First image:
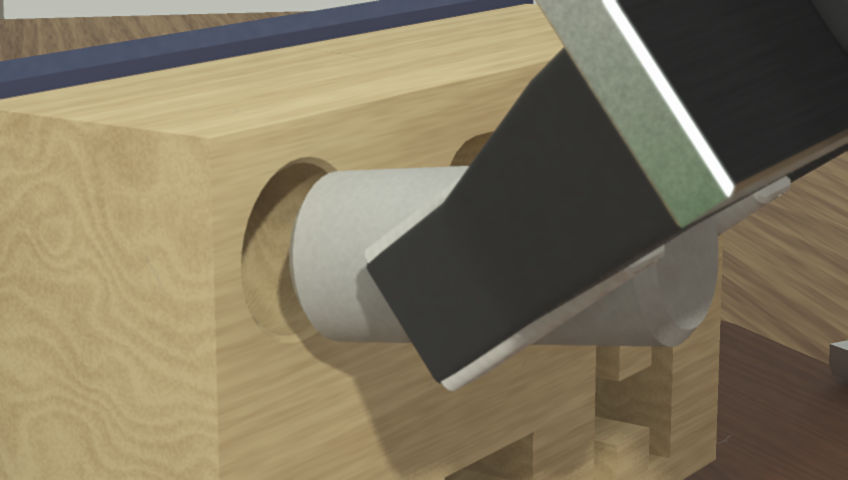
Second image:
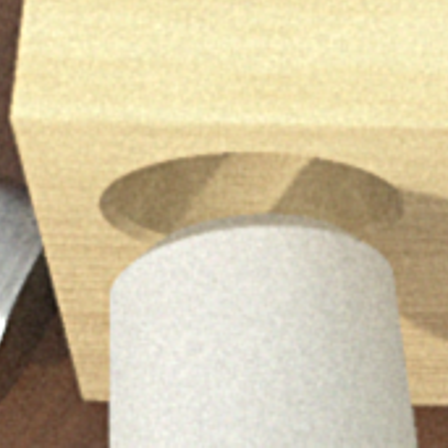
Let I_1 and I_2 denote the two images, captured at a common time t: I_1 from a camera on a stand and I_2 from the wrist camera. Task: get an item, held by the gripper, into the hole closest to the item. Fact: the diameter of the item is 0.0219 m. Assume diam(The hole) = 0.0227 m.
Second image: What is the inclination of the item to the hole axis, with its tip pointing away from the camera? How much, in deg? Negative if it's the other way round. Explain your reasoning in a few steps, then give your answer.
If it were straight, the item would be seen about 73° from end-on
It's seen about 65° from end-on
Its back end leans 73 - 65 = 8° nearer to the camera, so its tip points further from the camera
Answer: +8
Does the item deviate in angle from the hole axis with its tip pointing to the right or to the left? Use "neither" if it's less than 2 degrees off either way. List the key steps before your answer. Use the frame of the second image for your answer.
Tip at (251, 267)
10 mm back along its center line: (259, 397)
If it were straight, that would be at (249, 403)
The difference has a component of 10.4 px to the right
At about 13.57 px/mm, that's 10.4 / 13.57 = 0.8 mm
Its back end leans asin(0.8 / 10) = 5° that way, so its tip points to the left
Answer: Left
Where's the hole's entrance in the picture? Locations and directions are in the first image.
(301, 250)
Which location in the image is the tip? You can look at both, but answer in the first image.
(329, 256)
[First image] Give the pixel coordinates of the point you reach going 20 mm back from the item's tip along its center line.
(463, 255)
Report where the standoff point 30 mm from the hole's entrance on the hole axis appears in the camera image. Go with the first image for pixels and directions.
(496, 283)
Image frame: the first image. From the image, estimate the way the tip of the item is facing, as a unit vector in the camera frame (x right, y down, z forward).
[-0.85, 0.01, 0.52]
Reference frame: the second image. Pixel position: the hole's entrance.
(252, 210)
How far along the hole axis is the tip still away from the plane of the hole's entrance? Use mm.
4.6 mm
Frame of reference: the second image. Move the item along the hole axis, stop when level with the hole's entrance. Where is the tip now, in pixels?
(251, 210)
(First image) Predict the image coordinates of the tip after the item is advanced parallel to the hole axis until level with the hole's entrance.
(301, 251)
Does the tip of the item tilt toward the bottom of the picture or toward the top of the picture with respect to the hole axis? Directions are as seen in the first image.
Down
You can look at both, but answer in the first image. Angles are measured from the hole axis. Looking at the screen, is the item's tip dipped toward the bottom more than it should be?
Yes
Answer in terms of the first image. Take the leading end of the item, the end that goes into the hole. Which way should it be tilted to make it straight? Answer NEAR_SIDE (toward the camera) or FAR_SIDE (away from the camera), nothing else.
FAR_SIDE
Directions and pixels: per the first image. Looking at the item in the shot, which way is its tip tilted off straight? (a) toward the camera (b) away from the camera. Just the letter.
a
